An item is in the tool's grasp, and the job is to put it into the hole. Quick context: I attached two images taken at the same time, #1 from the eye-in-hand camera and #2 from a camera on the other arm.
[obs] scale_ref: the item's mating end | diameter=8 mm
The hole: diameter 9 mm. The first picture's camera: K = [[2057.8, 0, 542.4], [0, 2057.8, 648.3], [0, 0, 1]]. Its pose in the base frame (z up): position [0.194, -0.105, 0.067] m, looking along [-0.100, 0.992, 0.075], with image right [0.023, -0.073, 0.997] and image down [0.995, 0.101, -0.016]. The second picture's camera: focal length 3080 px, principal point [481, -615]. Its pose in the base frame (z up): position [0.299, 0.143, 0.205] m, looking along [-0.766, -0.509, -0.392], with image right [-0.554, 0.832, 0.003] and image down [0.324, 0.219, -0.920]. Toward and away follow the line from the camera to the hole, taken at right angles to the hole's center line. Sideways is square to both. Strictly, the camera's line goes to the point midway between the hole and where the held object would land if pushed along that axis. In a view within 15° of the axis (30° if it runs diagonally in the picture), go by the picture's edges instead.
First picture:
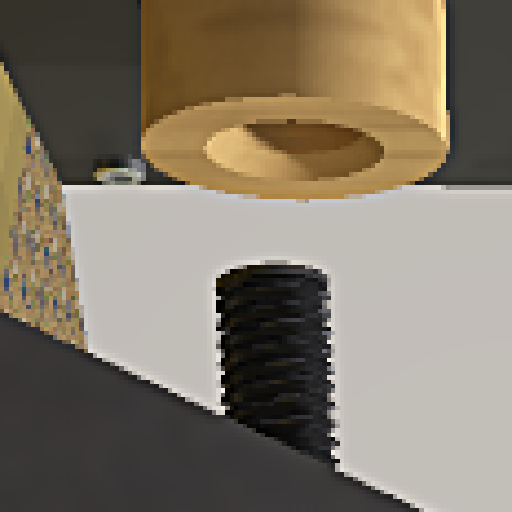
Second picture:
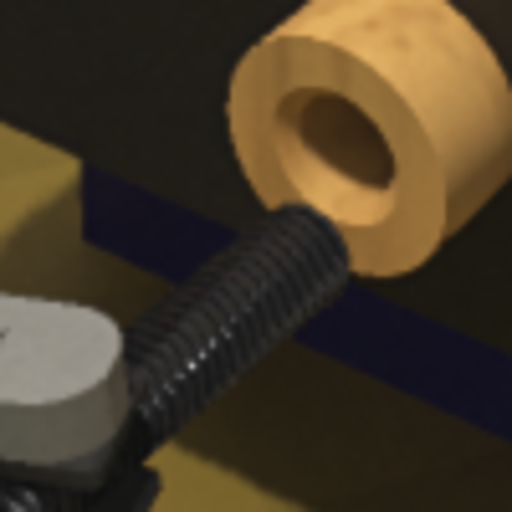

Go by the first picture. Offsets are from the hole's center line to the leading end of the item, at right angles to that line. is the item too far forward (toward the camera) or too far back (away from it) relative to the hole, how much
too far back, 4 mm
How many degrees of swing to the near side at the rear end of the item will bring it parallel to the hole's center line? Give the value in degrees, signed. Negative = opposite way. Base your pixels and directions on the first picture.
-1
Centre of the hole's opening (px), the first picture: [295, 151]
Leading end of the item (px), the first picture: [272, 279]
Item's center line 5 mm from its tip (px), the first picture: [275, 351]
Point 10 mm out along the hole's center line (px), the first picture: [297, 298]
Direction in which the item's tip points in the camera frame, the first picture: [-0.06, -0.99, 0.11]
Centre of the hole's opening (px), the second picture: [335, 156]
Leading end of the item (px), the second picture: [311, 247]
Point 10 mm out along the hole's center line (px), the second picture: [253, 227]
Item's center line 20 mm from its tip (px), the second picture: [132, 396]
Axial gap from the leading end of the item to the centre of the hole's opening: 8 mm
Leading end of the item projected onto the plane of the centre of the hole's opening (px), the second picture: [372, 192]
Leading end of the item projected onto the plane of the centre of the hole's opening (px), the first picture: [271, 168]
